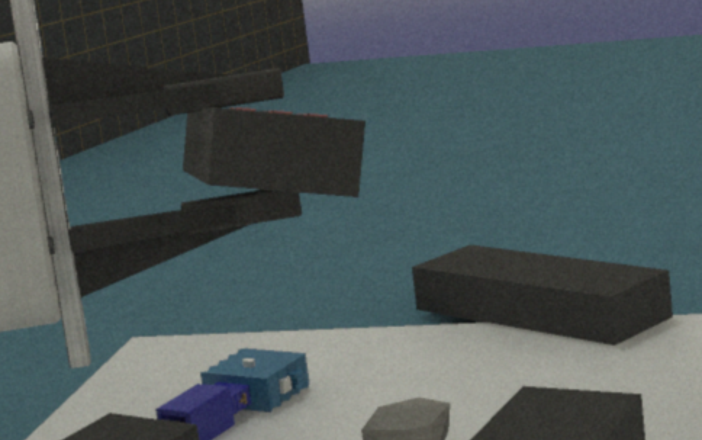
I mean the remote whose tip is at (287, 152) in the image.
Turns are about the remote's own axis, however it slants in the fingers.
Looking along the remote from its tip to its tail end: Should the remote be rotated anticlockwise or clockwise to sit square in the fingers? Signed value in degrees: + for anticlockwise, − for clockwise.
+14
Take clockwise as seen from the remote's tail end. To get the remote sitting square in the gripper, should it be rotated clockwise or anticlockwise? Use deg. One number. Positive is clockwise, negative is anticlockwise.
+14
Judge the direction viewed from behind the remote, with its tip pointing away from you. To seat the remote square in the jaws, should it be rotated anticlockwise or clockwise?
clockwise
